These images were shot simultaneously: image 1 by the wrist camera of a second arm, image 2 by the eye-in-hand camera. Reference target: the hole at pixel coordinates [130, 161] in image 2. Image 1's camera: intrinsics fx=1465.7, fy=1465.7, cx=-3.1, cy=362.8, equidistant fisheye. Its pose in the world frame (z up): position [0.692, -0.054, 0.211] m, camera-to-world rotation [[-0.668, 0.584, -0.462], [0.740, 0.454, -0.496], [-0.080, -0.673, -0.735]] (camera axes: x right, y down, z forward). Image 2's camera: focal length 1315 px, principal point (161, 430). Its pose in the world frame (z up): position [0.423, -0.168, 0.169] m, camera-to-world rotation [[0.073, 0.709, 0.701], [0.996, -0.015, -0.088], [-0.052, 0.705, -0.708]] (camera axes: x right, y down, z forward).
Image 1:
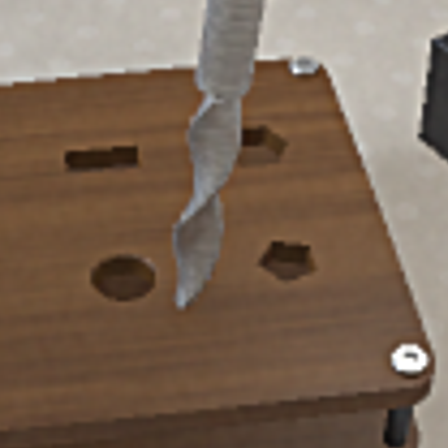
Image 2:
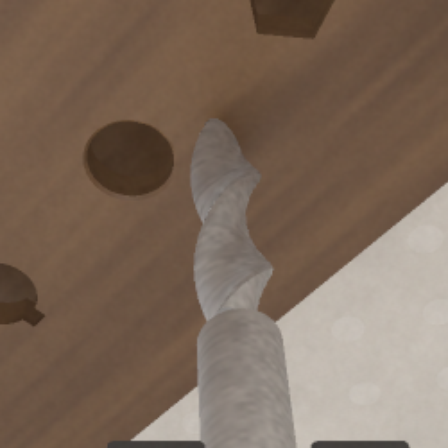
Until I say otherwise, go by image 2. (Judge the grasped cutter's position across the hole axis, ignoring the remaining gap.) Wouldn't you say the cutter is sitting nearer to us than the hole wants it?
Yes

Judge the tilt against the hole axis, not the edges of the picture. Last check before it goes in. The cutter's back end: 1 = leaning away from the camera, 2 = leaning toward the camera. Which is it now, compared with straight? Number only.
2

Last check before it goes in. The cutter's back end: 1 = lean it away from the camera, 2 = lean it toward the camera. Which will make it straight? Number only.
1

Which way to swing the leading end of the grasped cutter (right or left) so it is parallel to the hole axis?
right

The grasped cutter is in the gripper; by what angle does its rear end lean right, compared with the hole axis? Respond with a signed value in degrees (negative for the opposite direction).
+2.5
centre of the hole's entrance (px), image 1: (124, 276)
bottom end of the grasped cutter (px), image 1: (187, 292)
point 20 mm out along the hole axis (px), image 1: (122, 202)
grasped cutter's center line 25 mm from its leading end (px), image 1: (204, 193)
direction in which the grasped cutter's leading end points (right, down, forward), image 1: [-0.04, 0.71, 0.71]
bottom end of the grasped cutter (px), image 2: (223, 147)
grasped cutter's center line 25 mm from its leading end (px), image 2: (230, 234)
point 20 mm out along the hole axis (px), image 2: (120, 244)
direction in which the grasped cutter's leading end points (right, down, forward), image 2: [0.00, -0.62, 0.79]
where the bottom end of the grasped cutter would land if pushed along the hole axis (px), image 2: (223, 141)
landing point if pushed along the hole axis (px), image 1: (187, 298)
